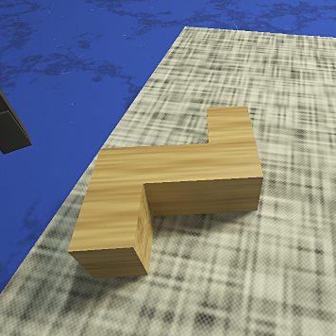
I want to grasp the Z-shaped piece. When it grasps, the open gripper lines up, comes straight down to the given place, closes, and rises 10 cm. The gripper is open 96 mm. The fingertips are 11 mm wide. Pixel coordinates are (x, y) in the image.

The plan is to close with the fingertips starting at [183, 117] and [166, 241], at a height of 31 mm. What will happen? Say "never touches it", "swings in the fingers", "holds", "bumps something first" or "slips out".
holds
